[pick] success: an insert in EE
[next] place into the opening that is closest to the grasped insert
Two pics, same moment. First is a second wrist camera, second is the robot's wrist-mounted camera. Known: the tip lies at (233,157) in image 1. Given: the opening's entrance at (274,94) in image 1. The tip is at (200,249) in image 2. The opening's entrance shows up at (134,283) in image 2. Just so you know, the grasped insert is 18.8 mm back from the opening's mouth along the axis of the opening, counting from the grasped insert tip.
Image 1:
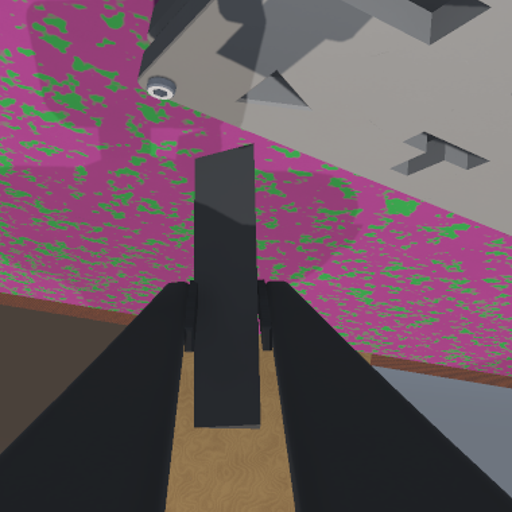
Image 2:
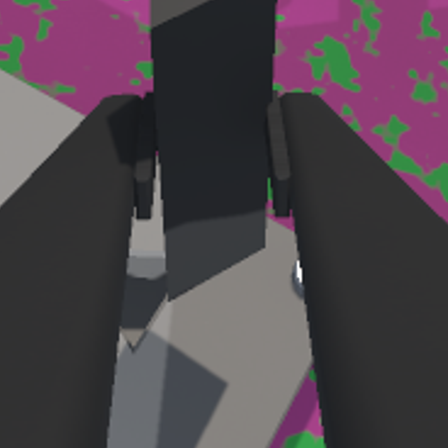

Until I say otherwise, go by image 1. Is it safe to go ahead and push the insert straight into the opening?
Not yet. Tilt the insert's back end 9° left, pivoting on its tip. Turn it 30° counterclockwise, as seen from its back end. Move the insert 6.8 mm right and 3.7 mm farther from the camera. Then push it straight in.
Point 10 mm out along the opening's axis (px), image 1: (268,133)
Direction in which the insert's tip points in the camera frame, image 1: [-0.01, -0.95, 0.31]
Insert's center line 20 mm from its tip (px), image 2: (197,167)
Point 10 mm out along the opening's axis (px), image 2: (142,250)
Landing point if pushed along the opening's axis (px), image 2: (180,312)
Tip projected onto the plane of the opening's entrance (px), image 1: (246,82)
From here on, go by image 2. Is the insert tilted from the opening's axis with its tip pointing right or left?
Right
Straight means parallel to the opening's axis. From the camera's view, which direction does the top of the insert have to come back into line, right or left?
Right
